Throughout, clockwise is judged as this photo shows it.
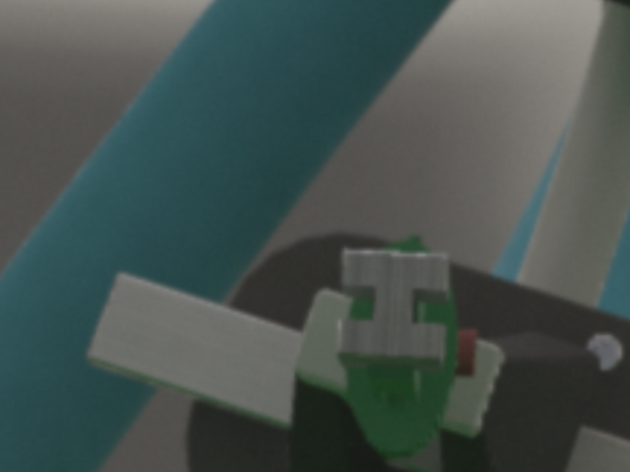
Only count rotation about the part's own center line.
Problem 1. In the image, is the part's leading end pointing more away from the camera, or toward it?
toward
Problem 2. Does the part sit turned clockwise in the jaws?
no
